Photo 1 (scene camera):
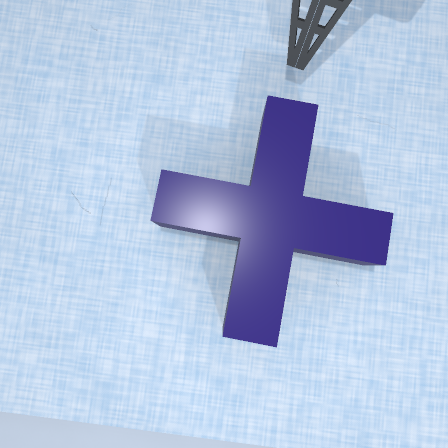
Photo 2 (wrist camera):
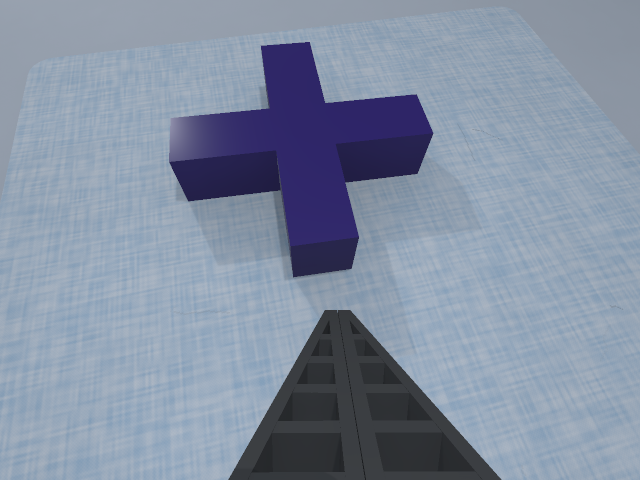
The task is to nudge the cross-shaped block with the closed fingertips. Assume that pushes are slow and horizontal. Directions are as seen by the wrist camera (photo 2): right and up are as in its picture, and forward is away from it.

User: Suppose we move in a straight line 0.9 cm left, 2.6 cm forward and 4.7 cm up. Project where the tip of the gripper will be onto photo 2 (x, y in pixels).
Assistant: (313, 198)

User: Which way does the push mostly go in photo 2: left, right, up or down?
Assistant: up

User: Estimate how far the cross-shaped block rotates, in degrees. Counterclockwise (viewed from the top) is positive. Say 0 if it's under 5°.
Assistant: 0
